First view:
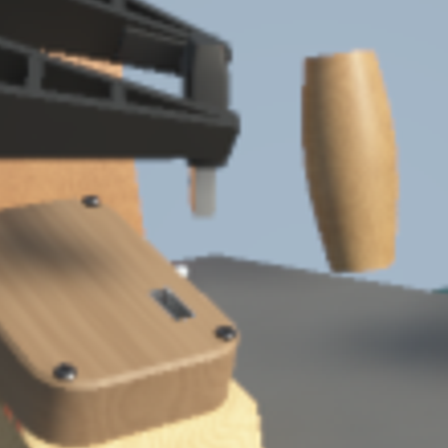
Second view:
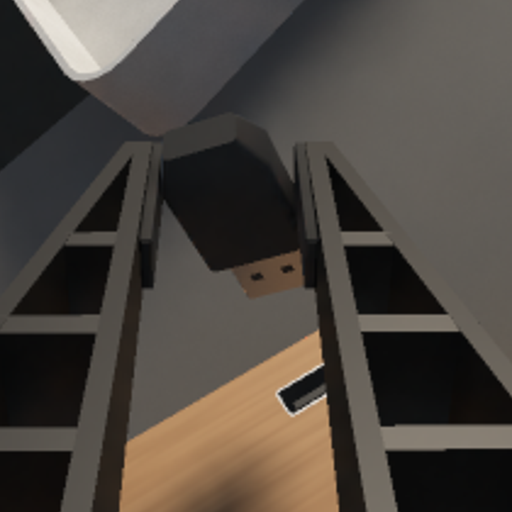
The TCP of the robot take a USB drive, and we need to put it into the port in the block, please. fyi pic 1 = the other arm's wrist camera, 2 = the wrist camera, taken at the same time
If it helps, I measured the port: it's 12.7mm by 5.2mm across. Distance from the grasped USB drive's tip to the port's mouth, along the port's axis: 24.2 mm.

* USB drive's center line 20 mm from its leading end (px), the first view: [203, 121]
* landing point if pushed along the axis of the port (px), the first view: [188, 300]
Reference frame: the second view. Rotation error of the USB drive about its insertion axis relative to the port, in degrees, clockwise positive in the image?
+26
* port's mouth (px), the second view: [314, 385]
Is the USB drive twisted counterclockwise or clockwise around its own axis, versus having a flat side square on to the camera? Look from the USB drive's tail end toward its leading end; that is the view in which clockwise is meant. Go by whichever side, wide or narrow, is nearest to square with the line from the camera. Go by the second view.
clockwise
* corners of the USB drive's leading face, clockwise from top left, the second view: [248, 277], [314, 260], [317, 283], [249, 300]
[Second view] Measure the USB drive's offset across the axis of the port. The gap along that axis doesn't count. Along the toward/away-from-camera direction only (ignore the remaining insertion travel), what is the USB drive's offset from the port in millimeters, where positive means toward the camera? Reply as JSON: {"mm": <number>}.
{"mm": -4.3}
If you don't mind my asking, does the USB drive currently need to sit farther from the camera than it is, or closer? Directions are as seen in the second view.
closer
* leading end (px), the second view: [282, 280]
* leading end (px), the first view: [201, 209]
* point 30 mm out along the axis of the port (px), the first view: [186, 188]
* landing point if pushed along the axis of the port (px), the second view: [302, 366]
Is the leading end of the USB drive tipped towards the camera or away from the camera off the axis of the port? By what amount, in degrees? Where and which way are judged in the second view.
4° away
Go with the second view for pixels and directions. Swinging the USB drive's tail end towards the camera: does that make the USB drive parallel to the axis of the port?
no
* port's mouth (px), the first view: [171, 304]
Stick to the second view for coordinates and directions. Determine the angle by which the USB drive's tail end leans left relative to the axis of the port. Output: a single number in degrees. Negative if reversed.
10
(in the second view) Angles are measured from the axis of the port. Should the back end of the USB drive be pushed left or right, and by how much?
Right, 10°
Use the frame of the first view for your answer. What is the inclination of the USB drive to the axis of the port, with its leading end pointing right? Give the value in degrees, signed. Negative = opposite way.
6
